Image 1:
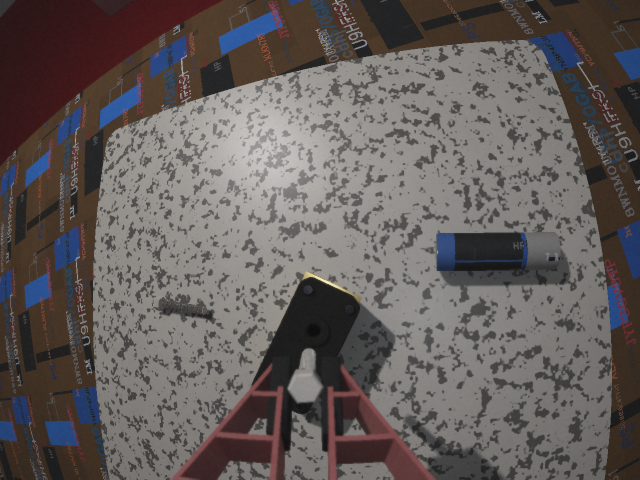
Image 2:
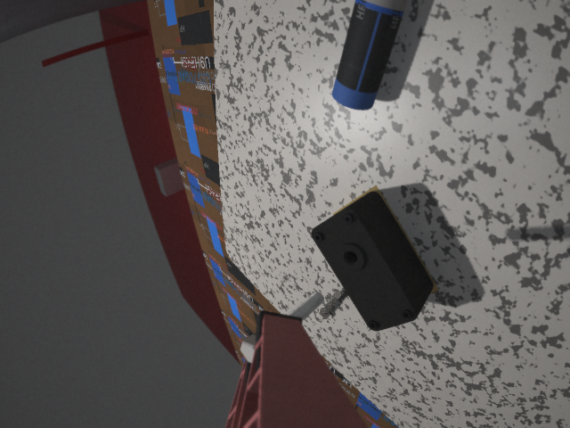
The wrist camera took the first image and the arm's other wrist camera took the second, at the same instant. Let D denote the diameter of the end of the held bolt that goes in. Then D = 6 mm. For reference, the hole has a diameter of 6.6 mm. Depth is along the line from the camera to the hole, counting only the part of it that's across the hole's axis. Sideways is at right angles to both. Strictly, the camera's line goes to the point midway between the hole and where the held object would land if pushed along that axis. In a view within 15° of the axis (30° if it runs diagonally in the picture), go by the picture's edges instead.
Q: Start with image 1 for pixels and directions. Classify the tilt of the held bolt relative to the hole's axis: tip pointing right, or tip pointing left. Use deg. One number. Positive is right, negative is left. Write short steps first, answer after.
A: Tip at [308, 354]
30 mm back along its center line: [306, 375]
If it were straight, that would be at [303, 376]
The difference has a component of 3.5 px right
At about 3.02 px/mm, that's 3.5 / 3.02 = 1.2 mm
Its back end leans asin(1.2 / 30) = 2° that way, so its tip points left
So: -2
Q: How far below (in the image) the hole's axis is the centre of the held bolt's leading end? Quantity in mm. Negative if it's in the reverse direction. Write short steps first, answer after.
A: Tip at [308, 354], hole at [313, 331]
Gap along the axis ≈ 35.1 mm
Pushed straight in, it lands at [313, 338]
Its miss has a component of 7.0 px down in the image
Scale that way ≈ 1.93 px/mm
Offset = 7.0 / 1.93 = 3.6 mm
So: 3.6
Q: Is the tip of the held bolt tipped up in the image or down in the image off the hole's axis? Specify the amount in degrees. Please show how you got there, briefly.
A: Tip at [308, 354]
30 mm back along its center line: [306, 375]
If it were straight, that would be at [303, 376]
The difference has a component of 0.2 px up in the image
At about 2.83 px/mm, that's 0.2 / 2.83 = 0.1 mm
Its back end leans asin(0.1 / 30) = 0° that way
So: 0°
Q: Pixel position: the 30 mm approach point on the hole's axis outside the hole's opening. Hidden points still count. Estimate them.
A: [310, 343]
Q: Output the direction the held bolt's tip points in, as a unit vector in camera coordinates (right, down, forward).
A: [0.00, 0.08, 1.00]
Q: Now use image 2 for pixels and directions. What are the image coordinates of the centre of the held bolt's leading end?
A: [318, 297]
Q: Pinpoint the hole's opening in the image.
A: [351, 258]
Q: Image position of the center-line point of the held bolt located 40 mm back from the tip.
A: [257, 349]
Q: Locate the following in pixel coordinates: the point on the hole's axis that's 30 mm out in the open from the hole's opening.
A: [319, 286]
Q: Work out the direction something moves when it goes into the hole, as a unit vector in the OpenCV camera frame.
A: [0.62, -0.32, 0.72]
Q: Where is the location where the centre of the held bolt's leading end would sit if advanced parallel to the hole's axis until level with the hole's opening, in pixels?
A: [356, 262]
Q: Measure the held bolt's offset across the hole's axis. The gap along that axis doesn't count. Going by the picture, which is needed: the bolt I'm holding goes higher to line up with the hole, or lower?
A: higher
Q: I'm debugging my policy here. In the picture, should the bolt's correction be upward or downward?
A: Upward
